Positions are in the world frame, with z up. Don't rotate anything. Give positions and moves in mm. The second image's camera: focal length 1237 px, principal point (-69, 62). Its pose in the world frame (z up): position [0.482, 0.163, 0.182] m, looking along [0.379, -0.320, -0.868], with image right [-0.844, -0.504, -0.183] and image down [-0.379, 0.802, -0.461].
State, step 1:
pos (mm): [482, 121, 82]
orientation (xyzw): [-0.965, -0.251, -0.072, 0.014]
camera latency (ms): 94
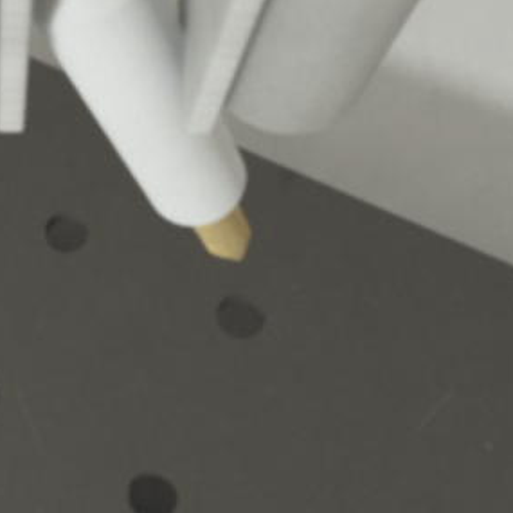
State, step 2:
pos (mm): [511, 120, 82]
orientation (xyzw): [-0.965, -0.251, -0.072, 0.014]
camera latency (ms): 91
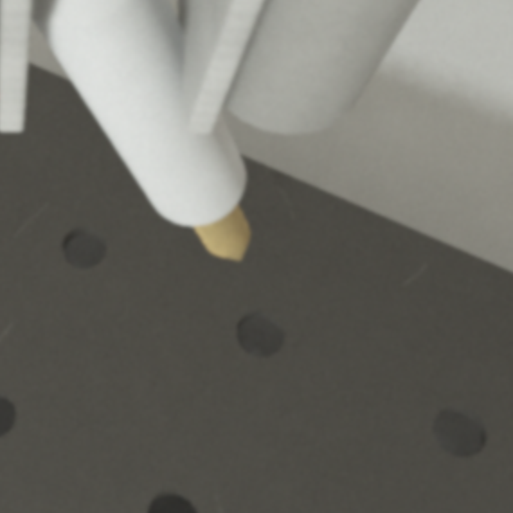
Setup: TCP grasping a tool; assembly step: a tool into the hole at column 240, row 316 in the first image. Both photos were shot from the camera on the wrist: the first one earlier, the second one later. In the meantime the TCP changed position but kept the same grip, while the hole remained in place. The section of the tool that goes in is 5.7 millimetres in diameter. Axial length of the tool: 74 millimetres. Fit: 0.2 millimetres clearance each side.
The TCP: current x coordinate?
511

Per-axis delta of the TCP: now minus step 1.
[29, -1, 0]
